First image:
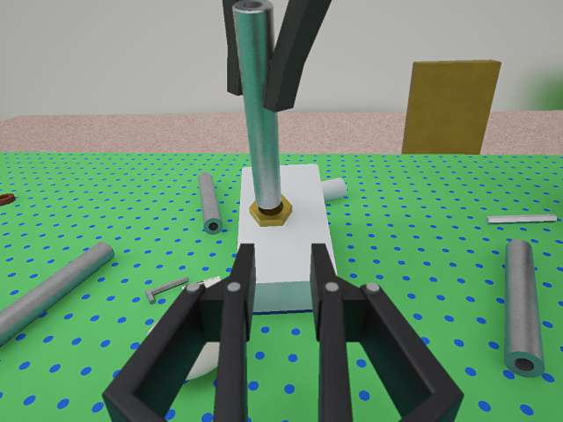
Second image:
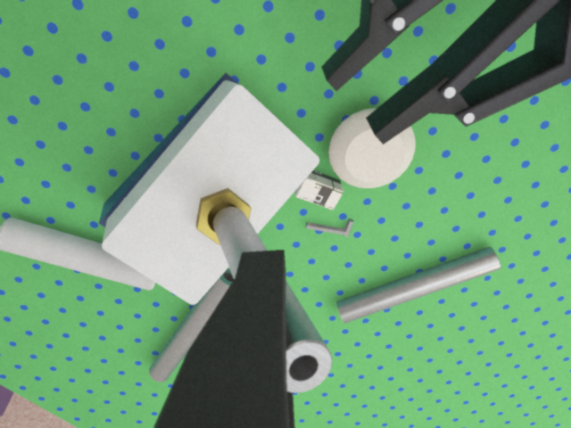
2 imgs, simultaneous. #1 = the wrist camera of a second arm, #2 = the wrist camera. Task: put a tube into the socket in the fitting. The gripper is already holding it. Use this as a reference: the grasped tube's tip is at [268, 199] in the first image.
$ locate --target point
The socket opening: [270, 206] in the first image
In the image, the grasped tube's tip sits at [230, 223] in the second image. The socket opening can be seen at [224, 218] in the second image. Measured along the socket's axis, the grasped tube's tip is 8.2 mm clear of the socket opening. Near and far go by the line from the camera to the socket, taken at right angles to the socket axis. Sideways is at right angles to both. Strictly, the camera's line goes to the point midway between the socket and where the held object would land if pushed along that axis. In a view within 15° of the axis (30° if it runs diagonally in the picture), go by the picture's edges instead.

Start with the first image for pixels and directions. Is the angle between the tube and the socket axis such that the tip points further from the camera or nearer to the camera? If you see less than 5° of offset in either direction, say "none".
none

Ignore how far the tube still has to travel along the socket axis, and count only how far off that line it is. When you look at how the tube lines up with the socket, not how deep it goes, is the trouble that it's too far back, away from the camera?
No

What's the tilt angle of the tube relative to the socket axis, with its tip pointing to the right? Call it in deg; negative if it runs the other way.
0

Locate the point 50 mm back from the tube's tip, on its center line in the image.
[263, 142]

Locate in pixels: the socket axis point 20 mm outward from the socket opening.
[269, 186]

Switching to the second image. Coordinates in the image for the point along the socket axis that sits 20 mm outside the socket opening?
[230, 231]

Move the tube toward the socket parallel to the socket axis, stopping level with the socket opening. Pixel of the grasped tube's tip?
[228, 218]

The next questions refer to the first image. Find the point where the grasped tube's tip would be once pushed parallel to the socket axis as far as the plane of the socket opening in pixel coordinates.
[268, 207]
